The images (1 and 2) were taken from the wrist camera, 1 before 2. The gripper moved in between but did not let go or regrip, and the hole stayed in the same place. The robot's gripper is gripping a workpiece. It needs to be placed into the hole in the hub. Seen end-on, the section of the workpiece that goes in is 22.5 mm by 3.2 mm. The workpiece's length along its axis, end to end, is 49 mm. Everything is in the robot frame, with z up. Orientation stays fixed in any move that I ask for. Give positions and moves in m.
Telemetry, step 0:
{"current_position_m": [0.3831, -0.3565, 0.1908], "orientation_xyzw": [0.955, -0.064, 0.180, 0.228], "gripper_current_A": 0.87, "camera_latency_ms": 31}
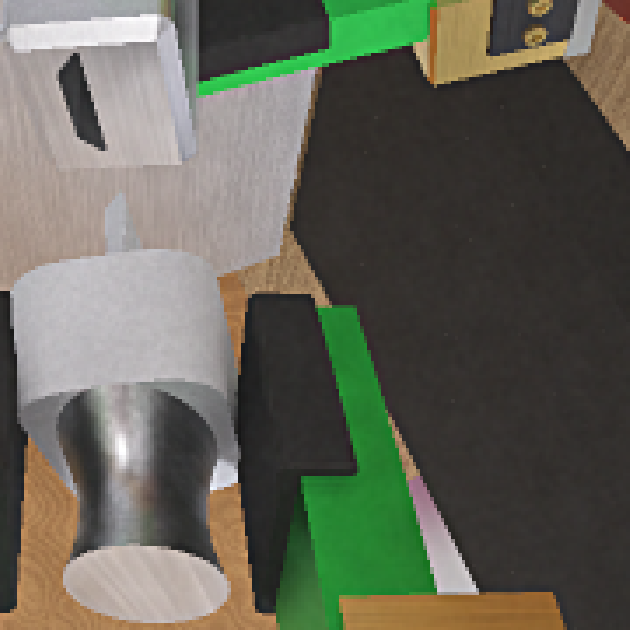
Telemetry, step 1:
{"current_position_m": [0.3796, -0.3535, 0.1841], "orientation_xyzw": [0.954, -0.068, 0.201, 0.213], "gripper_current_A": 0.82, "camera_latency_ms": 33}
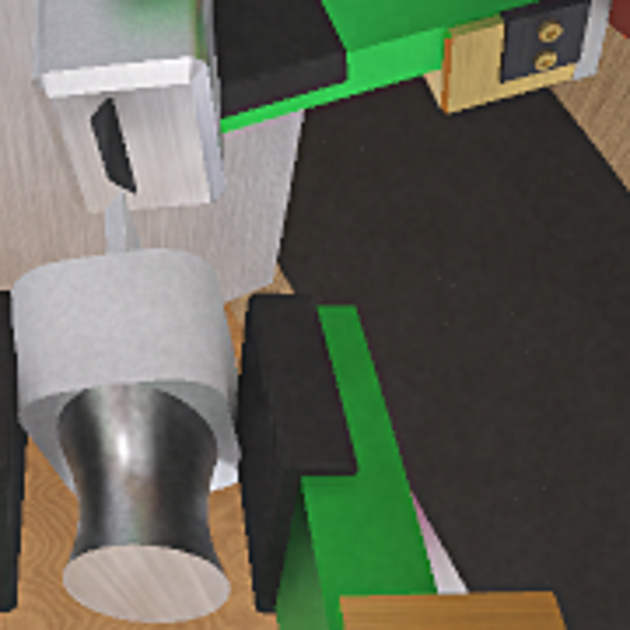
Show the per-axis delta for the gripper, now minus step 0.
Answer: [-0.0035, 0.0030, -0.0067]

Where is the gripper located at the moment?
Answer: [0.3796, -0.3535, 0.1841]

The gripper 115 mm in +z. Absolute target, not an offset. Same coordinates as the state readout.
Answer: [0.3796, -0.3535, 0.2991]

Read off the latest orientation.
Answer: [0.954, -0.068, 0.201, 0.213]
